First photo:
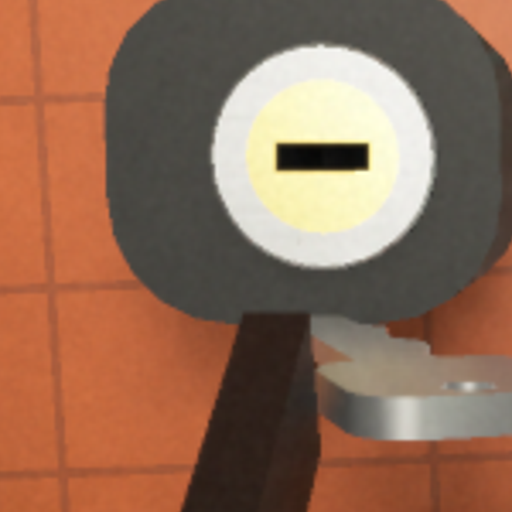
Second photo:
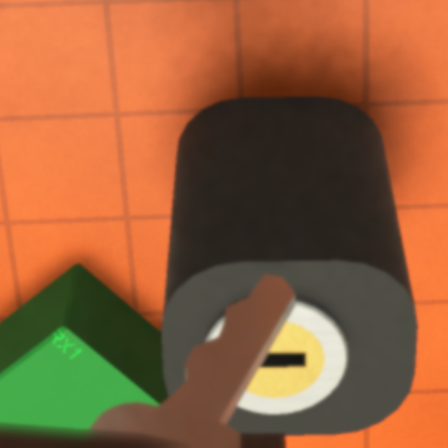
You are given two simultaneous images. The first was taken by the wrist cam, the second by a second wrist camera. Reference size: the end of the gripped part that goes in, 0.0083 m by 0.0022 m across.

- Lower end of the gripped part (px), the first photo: [325, 326]
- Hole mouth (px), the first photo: [322, 156]
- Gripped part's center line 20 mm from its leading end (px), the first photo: [380, 357]
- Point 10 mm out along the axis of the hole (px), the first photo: [306, 156]
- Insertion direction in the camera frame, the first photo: [0.00, -0.09, 1.00]
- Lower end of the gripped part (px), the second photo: [273, 282]
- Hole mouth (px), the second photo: [275, 359]
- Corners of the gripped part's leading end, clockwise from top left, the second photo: [265, 273], [282, 277], [282, 290], [265, 286]
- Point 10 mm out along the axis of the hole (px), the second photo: [277, 408]
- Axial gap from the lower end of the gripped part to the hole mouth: 2.4 mm
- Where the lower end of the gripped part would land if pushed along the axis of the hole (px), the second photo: [273, 271]
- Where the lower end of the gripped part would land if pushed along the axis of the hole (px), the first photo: [329, 324]

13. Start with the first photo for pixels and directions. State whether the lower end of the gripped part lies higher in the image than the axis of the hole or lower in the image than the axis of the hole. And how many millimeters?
Lower, 15.8 mm

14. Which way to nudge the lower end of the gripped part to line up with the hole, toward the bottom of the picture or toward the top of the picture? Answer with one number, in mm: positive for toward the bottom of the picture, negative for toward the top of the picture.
-15.8

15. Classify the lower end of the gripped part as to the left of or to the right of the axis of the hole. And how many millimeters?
Right, 0.4 mm

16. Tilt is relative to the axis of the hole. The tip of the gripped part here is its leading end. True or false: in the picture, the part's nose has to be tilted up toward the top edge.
False

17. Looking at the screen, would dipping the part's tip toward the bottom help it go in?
Yes

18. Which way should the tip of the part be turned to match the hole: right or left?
Right

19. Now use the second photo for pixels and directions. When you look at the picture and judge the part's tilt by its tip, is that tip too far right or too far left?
The tip is too far right.
